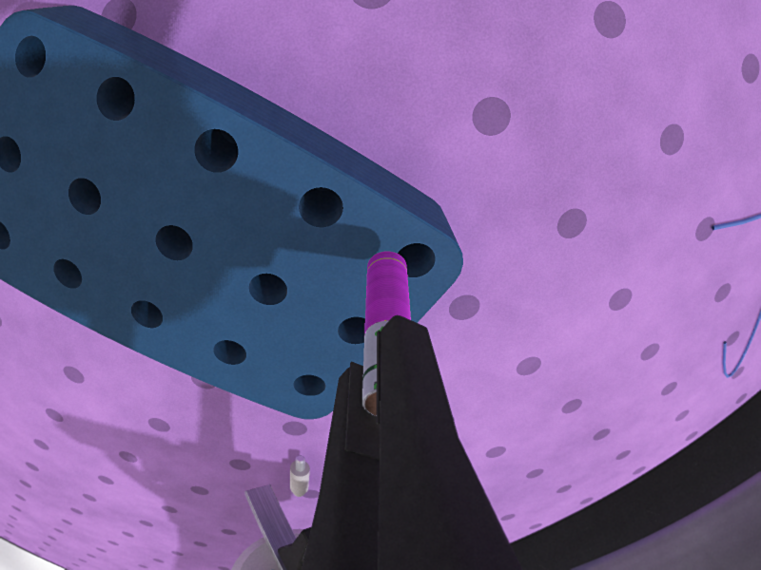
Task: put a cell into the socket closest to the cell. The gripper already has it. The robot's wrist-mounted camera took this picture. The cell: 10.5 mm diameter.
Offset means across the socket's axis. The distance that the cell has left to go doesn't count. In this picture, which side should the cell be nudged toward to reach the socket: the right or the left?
It should be nudged toward the right.

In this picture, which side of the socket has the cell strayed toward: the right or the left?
It has strayed toward the left.

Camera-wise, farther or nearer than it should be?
Nearer

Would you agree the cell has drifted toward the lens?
Yes

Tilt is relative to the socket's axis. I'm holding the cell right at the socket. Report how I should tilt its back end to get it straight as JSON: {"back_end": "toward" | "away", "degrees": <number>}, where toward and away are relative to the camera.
{"back_end": "toward", "degrees": 2.8}

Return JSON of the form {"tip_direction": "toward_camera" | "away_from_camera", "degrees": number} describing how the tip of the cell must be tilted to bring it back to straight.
{"tip_direction": "away_from_camera", "degrees": 2.8}

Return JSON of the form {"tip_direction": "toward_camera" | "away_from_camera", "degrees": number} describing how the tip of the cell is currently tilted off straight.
{"tip_direction": "toward_camera", "degrees": 2.8}

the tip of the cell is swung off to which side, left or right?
right

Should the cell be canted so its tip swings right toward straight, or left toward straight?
Left

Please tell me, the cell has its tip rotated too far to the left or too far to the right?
Too far to the right.
